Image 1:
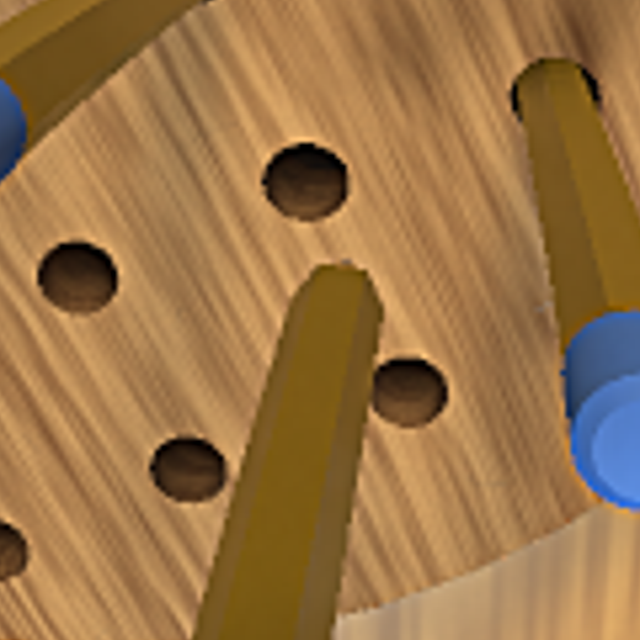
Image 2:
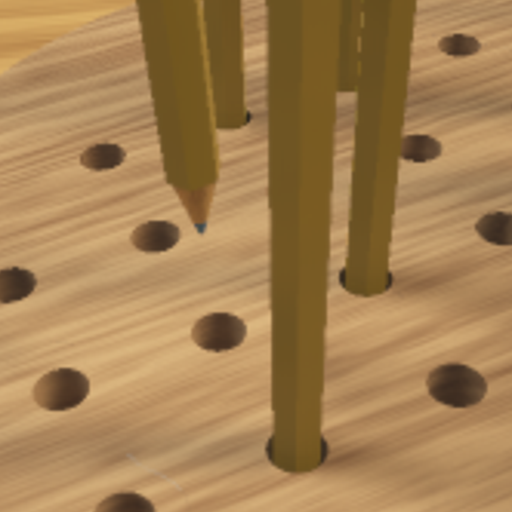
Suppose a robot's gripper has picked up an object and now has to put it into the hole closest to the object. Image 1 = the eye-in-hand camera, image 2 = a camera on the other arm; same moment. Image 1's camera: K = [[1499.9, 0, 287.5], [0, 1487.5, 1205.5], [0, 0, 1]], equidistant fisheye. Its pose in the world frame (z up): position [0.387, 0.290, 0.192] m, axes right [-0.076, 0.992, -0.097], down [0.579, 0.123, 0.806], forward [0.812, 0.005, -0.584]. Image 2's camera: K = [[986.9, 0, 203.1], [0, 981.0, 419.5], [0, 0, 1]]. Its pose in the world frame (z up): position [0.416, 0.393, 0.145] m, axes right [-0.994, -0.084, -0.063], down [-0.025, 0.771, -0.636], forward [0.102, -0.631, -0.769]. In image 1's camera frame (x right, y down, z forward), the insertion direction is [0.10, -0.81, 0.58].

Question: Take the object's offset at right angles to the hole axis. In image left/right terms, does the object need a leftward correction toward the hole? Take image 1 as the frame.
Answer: Yes

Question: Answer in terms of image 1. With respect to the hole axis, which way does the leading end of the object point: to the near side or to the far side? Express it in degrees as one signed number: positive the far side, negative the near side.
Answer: -3

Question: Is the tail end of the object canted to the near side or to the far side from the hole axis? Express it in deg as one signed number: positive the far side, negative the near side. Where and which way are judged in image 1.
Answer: 3
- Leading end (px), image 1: (347, 263)
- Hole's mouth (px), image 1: (306, 182)
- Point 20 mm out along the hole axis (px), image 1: (287, 233)
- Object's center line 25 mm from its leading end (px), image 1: (322, 370)
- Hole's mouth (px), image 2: (219, 331)
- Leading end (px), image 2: (201, 233)
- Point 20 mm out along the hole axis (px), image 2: (212, 236)
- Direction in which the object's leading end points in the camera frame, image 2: [0.11, 0.64, 0.76]
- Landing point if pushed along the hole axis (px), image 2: (212, 358)
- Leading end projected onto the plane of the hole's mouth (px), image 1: (363, 194)
